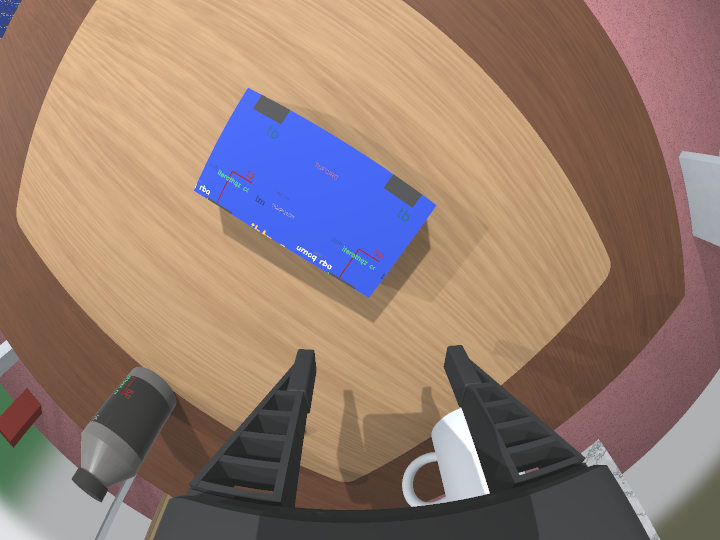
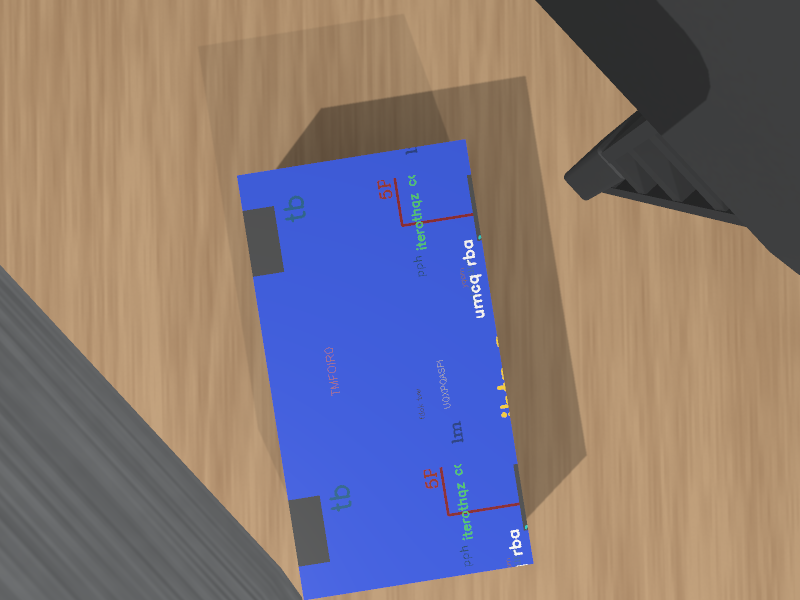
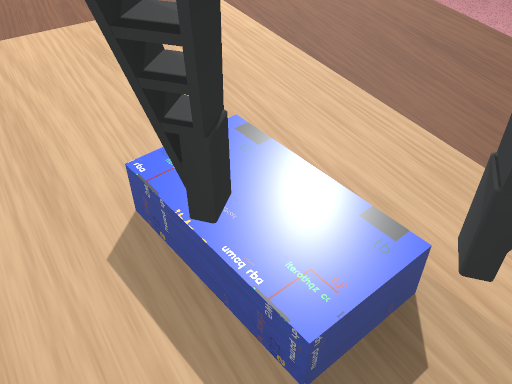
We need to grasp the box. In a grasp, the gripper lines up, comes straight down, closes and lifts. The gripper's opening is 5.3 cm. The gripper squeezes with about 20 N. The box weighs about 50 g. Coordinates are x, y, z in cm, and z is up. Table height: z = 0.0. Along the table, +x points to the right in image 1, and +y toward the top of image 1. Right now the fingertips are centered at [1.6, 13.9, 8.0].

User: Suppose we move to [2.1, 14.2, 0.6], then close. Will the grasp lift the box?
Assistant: No

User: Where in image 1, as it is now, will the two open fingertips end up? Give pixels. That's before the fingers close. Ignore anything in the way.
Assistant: [336, 281] and [419, 280]

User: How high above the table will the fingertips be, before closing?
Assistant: 0.6 cm
